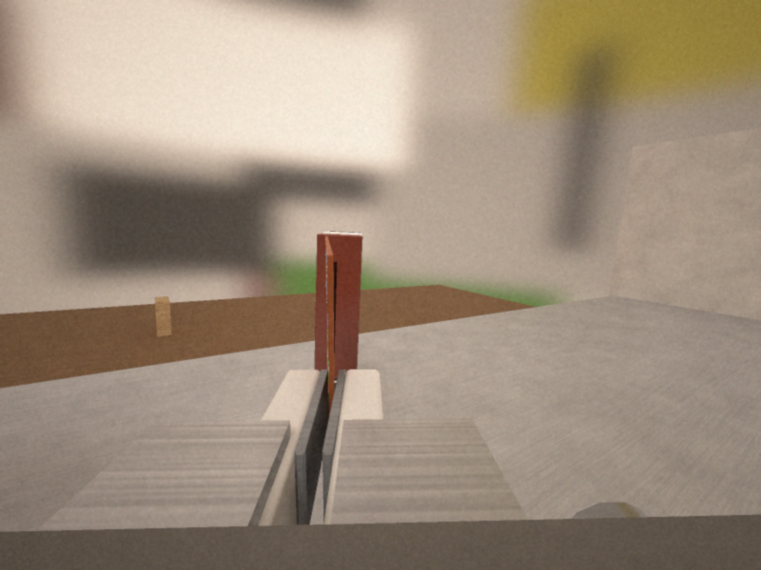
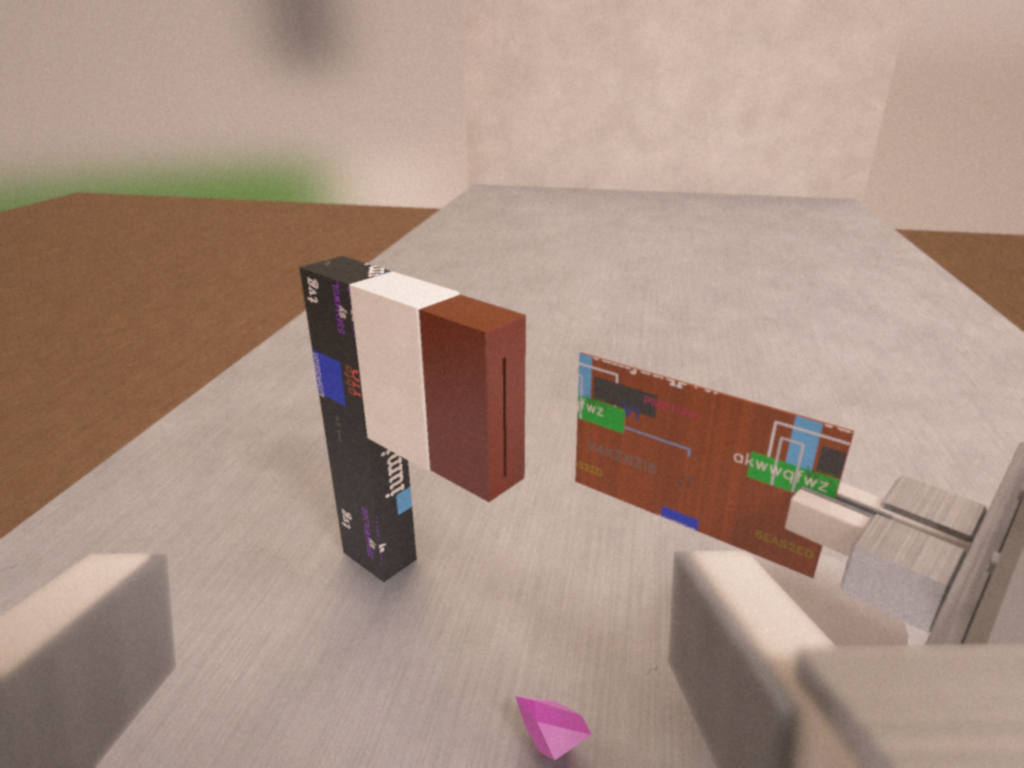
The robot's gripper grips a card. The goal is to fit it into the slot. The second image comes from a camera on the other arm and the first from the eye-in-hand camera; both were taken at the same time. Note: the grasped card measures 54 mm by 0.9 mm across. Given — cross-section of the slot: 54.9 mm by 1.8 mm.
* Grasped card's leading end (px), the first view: [327, 302]
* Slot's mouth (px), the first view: [333, 314]
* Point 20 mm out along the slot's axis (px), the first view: [331, 325]
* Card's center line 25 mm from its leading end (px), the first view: [328, 319]
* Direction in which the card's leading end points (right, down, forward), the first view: [-0.16, -0.17, 0.97]
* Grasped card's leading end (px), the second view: [577, 420]
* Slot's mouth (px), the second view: [504, 420]
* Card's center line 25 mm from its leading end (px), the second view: [641, 442]
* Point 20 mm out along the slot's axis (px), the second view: [543, 437]
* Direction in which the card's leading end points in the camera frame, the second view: [-0.81, -0.27, 0.52]
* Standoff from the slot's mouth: 35.6 mm
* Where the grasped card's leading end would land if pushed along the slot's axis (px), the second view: [502, 389]
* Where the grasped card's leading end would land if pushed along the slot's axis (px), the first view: [332, 287]

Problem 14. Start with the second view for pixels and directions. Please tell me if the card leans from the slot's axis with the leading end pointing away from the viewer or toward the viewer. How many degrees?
4° toward

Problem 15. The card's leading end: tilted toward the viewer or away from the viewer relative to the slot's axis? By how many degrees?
4° toward

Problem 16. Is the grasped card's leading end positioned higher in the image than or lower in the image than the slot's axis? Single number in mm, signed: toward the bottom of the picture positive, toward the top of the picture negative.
-10.7

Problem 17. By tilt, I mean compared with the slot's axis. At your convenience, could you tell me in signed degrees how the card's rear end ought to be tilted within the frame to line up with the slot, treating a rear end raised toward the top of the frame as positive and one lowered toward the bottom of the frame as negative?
-3°

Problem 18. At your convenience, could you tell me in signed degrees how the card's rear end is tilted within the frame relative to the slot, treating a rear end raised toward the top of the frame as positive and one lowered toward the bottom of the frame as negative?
+3°

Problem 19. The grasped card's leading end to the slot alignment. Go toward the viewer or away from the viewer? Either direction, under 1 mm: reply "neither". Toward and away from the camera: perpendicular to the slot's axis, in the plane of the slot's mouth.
Away

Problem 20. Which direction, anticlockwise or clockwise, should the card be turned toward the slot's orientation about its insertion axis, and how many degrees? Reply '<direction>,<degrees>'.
clockwise,2

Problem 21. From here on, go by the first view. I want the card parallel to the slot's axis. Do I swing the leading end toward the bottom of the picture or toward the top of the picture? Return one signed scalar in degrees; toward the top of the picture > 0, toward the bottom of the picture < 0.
-1
